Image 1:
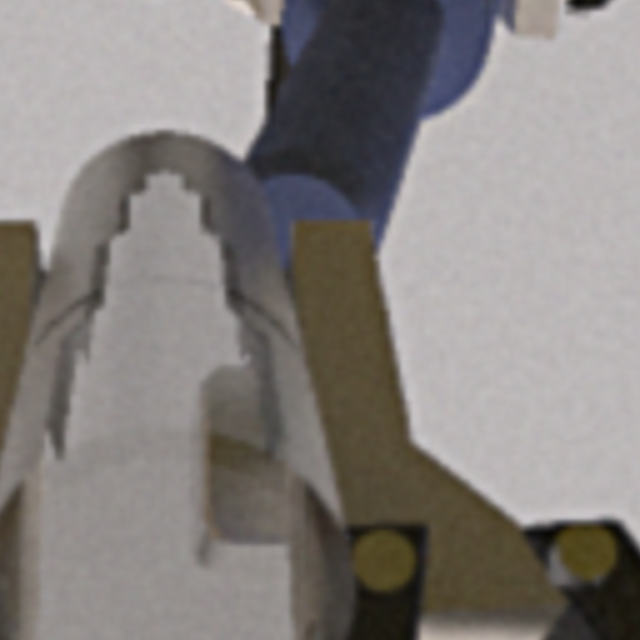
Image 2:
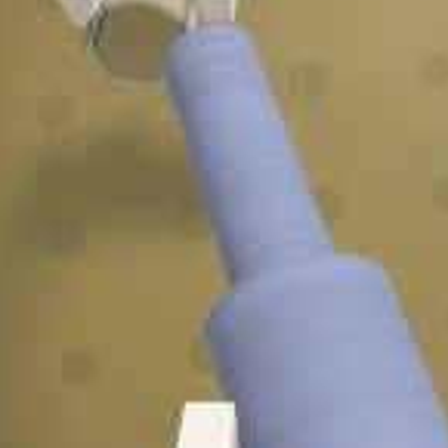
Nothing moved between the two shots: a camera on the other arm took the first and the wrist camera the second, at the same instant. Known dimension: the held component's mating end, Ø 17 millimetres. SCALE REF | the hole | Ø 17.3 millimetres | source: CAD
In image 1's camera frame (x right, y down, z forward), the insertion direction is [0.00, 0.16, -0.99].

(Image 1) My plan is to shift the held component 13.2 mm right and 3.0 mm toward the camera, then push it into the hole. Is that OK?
No. That move goes the wrong way. Swing the held component's tail end 17.8° left and 10.1° away from the camera, pivoting on its tip. Move the held component 13.2 mm left and 3.0 mm toward the camera. Then guide it straight in.
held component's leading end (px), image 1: (298, 232)
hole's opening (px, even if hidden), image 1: (164, 234)
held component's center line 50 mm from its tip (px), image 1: (376, 49)
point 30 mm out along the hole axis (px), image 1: (164, 160)
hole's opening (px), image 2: (137, 46)
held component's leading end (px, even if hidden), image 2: (206, 50)
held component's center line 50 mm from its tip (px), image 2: (282, 269)
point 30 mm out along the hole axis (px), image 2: (115, 141)
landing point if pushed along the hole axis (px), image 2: (207, 39)
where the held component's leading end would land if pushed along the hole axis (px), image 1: (301, 243)
